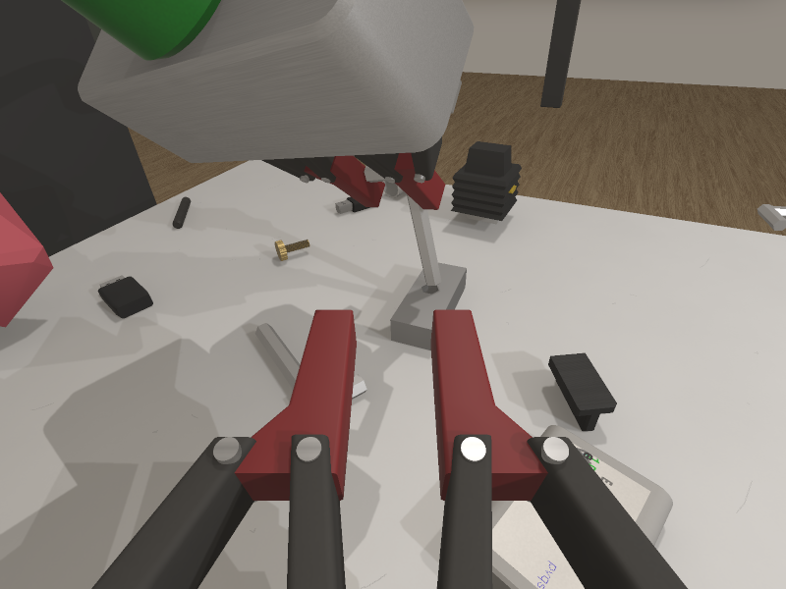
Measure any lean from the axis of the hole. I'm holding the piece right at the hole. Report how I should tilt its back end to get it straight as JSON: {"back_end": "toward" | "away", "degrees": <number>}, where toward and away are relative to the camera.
{"back_end": "toward", "degrees": 3}
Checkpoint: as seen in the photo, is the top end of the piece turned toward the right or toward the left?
left
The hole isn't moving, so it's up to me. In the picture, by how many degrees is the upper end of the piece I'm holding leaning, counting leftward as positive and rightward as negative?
11°
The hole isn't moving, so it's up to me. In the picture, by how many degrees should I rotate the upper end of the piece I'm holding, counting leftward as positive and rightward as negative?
-11°
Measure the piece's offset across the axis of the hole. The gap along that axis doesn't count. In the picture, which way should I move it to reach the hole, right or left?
left
